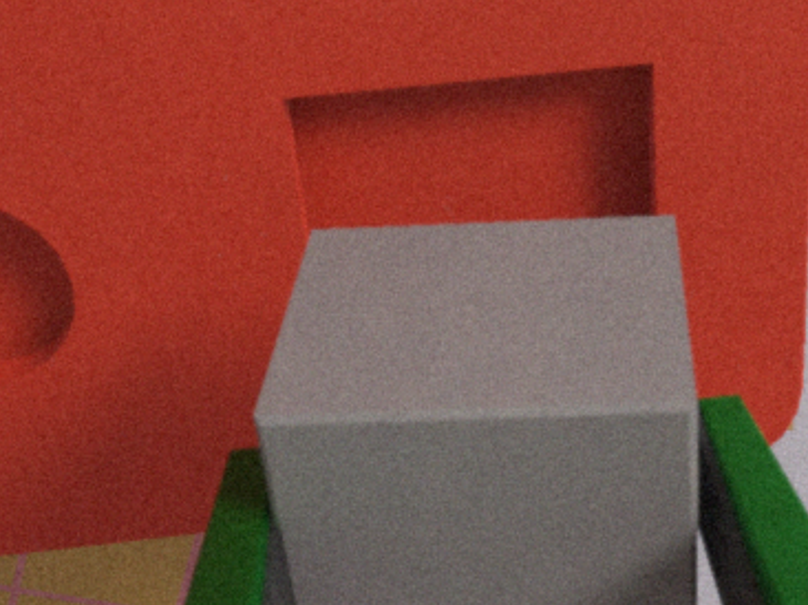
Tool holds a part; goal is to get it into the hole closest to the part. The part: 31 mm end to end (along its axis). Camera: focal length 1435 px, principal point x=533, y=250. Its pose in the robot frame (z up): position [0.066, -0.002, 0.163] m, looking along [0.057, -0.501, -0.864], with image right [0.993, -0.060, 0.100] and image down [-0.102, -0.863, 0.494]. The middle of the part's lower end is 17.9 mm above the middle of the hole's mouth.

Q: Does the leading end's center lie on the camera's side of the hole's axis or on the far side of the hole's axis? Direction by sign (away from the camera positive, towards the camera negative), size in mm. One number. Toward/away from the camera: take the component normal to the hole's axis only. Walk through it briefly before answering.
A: Leading end at x=505, y=367, hole at x=483, y=242
Gap along the axis ≈ 17.9 mm
Pushed straight in, it lands at x=492, y=279
Its miss has a component of 38.4 px away from the camera
Scale that way ≈ 7.58 px/mm
Offset = 38.4 / 7.58 = 5.1 mm
Final answer: 5.1
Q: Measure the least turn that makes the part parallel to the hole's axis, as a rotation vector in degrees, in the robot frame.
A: [-1, 7, 0]
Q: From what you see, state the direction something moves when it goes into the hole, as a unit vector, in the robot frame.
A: [0.00, 0.00, -1.00]
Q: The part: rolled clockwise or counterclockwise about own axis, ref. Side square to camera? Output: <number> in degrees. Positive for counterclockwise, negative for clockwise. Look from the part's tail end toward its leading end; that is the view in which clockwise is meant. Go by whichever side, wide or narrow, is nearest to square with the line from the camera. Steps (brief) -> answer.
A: Across its leading end, its midline runs from x=342, y=373 to x=670, y=361
Square to the camera, that would run from x=340, y=355 to x=668, y=379
So it's rolled about 7° counterclockwise
Final answer: 7
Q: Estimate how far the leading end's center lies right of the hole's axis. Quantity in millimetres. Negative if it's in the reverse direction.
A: 0.3
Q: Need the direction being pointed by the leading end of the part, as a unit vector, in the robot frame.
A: [0.13, 0.01, -0.99]
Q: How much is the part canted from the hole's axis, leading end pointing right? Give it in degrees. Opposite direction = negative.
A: 7
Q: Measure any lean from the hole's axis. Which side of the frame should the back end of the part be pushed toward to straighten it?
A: Right
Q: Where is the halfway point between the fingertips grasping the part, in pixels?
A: x=490, y=459
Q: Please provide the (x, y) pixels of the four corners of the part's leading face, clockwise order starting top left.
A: x=319, y=231, x=668, y=217, x=671, y=489, x=361, y=499
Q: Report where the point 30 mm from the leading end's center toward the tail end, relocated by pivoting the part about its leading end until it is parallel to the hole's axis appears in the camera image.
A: x=534, y=564
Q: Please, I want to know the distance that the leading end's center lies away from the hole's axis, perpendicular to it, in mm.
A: 5.1 mm
